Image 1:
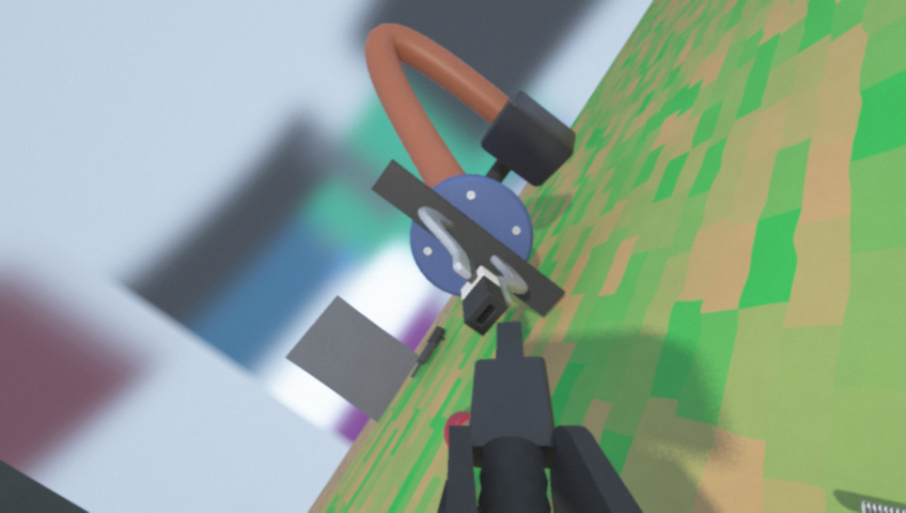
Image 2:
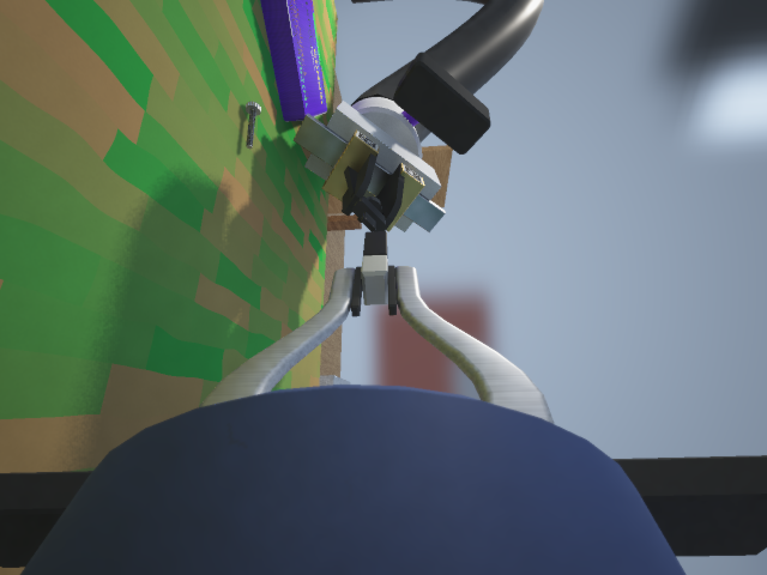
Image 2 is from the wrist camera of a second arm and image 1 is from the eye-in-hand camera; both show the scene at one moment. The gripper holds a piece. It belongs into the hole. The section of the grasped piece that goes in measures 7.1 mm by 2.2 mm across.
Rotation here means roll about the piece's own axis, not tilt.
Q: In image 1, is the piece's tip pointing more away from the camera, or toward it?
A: Away

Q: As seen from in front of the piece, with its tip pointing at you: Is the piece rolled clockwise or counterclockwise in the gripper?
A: Clockwise

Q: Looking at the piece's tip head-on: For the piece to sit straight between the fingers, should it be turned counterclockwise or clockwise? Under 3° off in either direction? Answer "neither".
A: Counterclockwise

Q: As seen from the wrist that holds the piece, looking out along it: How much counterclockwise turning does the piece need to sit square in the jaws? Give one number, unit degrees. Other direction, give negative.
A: -11
